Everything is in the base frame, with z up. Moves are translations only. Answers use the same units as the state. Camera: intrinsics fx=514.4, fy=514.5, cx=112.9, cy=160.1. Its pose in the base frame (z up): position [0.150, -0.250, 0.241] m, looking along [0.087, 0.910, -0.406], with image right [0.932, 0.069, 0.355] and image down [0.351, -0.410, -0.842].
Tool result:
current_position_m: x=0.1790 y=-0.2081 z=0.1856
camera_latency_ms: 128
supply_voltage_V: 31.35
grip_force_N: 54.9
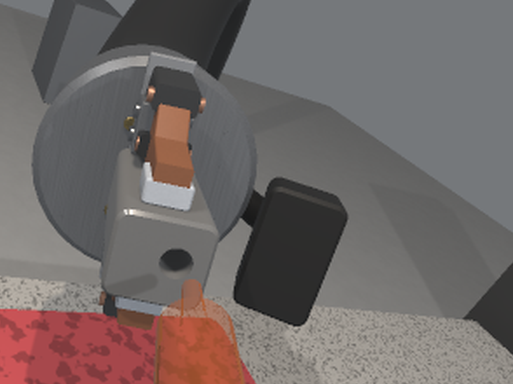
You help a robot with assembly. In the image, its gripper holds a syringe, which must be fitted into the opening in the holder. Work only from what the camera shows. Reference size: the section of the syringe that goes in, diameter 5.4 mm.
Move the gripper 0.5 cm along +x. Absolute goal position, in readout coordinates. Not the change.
x=0.1840 y=-0.2081 z=0.1856
